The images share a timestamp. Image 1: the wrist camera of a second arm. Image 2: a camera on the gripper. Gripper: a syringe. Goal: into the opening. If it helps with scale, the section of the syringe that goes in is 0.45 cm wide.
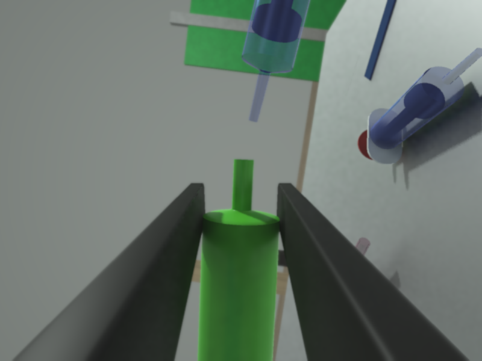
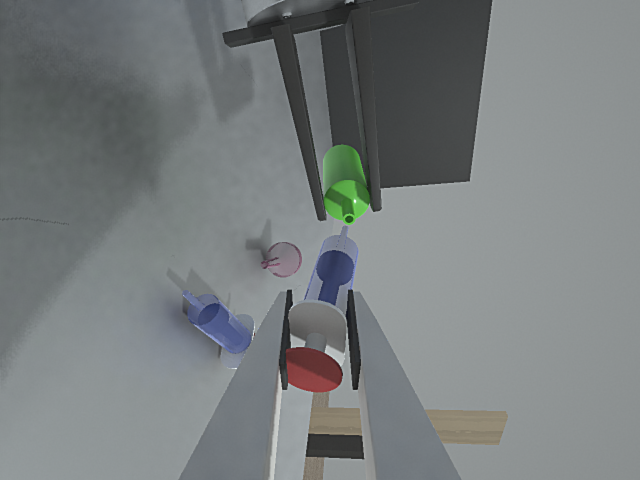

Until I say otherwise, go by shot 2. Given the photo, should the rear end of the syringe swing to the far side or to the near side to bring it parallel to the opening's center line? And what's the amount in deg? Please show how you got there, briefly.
Leading end at (345, 228)
50 mm back along its center line: (331, 283)
If it were straight, that would be at (351, 284)
The difference has a component of 2.5 px to the near side
At about 1.53 px/mm, that's 2.5 / 1.53 = 1.6 mm
Its rear end leans asin(1.6 / 50) = 2° that way, so its leading end points to the far side
So: Far side, 2°

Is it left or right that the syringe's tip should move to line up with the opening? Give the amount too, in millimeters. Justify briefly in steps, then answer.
Leading end at (345, 228), opening at (349, 219)
Gap along the axis ≈ 15.7 mm
Pushed straight in, it lands at (343, 214)
Its miss has a component of 4.6 px left
Scale that way ≈ 1.55 px/mm
Offset = 4.6 / 1.55 = 3.0 mm
So: Right, 3.0 mm

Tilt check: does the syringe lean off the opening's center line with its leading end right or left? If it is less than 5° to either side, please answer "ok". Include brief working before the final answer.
Leading end at (345, 228)
50 mm back along its center line: (331, 283)
If it were straight, that would be at (351, 284)
The difference has a component of 20.2 px left
At about 2.07 px/mm, that's 20.2 / 2.07 = 9.8 mm
Its rear end leans asin(9.8 / 50) = 11° that way, so its leading end points right
So: Right

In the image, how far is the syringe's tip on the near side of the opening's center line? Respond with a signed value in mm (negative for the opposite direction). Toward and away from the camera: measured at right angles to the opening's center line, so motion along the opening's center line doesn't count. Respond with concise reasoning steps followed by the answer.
Shot 2: leading end at (345, 228), opening at (349, 219)
Shot 1: leading end at (252, 121), opening at (243, 159)
Let g be the gap along the axis, d the offset away from shot 2's camera, and s the offset to the right in shot 2
s ≈ -3.0 mm
In shot 2 it looks 4.9 mm out along the axis: 0.53 g + 0.85 d + 0.01 s = 4.9
In shot 1 it looks 15.7 mm out along the axis: 1.0 g - 0.01 d = 15.7
Solving: g = 15.7 mm, d = -4.0 mm
So: 4.0
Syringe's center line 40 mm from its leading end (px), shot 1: (277, 20)
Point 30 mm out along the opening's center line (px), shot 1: (247, 87)
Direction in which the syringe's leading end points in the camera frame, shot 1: [-0.24, 0.97, 0.10]
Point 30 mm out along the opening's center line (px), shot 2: (352, 246)
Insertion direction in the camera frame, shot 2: [0.00, -0.58, 0.82]
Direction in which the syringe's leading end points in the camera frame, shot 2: [0.20, -0.56, 0.80]
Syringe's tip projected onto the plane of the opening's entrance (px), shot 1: (251, 159)
